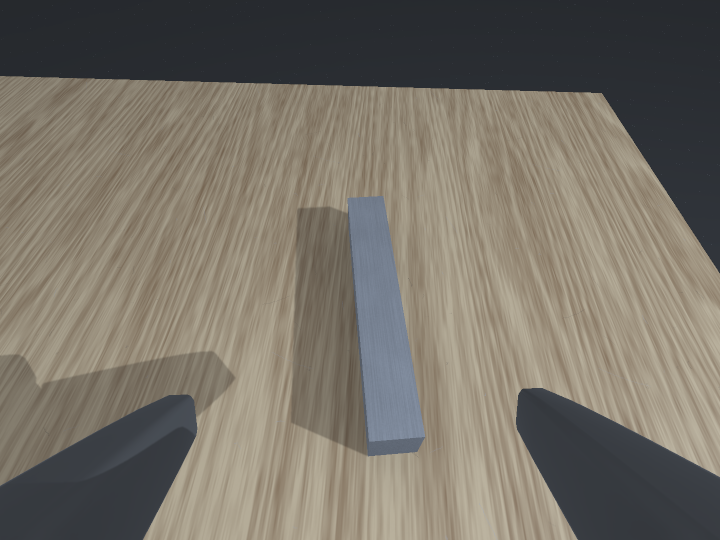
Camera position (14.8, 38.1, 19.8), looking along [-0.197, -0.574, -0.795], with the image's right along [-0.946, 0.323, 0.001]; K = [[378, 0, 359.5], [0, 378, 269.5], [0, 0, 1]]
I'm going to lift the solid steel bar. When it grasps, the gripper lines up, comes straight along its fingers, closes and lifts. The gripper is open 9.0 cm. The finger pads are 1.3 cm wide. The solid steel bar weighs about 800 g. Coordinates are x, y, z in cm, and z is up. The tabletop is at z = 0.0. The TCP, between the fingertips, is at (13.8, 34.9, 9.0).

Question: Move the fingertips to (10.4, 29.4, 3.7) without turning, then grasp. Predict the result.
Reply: The fingers miss it, and close on air.

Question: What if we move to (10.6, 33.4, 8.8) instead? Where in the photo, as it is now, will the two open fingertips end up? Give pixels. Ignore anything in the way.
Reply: (294, 336) and (570, 332)
